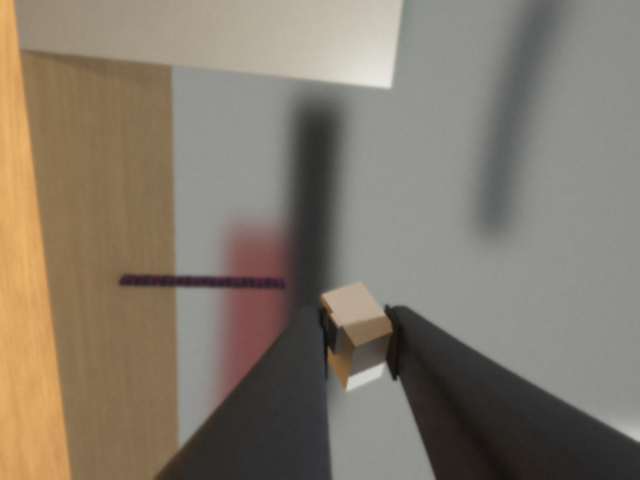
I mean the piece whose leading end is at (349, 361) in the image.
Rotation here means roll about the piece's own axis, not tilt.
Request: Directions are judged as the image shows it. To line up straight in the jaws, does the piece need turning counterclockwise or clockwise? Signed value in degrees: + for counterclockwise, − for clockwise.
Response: -26
